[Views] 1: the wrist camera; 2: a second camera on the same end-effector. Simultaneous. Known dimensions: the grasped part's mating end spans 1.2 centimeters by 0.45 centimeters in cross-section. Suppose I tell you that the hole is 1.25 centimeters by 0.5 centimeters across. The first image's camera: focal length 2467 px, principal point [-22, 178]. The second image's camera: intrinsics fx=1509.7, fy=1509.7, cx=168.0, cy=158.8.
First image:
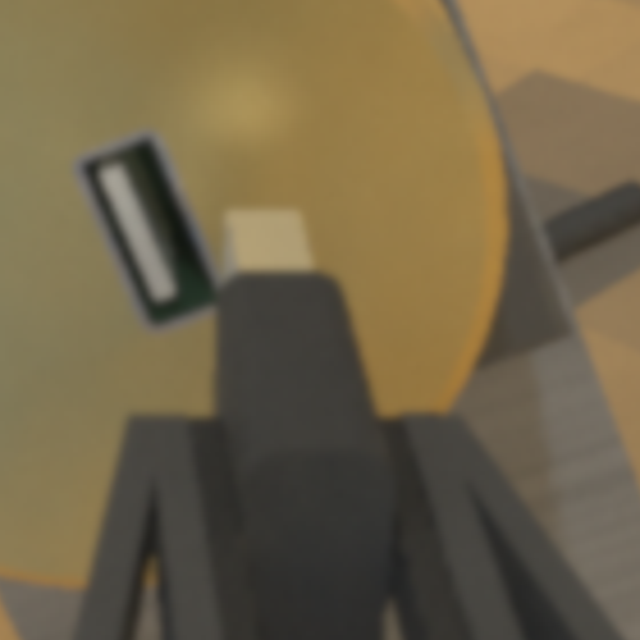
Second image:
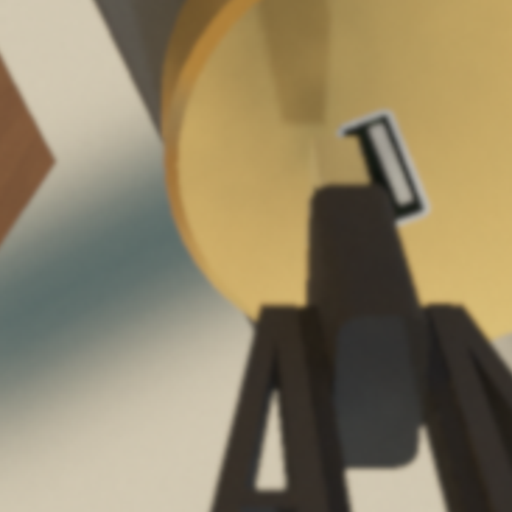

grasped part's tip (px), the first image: [259, 299]
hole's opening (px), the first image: [151, 233]
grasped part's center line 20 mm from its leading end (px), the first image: [288, 450]
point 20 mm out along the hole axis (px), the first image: [165, 368]
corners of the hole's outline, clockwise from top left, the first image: [78, 163], [151, 134], [223, 302], [151, 329]
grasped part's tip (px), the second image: [330, 189]
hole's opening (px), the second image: [384, 171]
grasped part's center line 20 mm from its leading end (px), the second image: [356, 298]
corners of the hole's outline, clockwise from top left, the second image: [340, 130], [386, 112], [426, 210], [381, 227]
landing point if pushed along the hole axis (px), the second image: [323, 158]
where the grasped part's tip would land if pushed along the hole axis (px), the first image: [251, 256]
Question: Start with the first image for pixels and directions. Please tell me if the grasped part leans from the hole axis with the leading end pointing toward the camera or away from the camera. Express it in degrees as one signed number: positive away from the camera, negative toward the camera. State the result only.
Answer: 0
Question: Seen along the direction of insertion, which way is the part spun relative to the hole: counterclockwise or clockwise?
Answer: It's spun clockwise.
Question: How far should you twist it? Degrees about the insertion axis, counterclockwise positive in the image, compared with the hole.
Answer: +23
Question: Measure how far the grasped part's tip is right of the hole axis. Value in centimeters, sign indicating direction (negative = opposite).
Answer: 0.61
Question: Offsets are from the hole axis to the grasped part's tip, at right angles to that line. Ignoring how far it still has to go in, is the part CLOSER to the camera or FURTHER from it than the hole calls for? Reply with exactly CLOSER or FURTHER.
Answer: FURTHER
